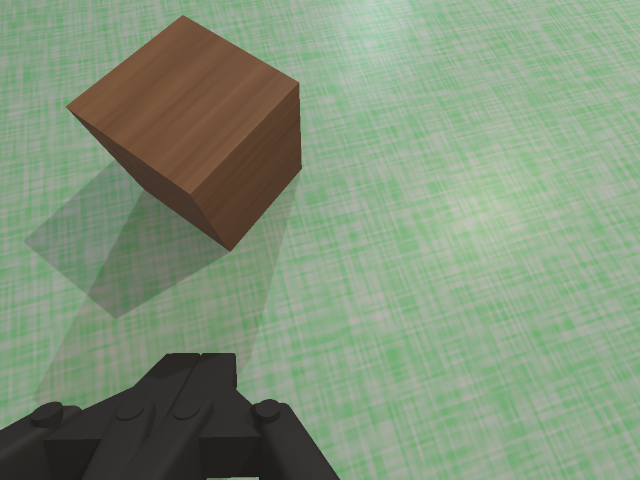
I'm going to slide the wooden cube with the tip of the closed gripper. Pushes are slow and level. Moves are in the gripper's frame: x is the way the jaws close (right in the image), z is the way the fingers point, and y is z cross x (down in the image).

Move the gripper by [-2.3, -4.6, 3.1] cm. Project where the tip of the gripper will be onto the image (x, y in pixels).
[150, 180]

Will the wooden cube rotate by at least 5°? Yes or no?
Yes
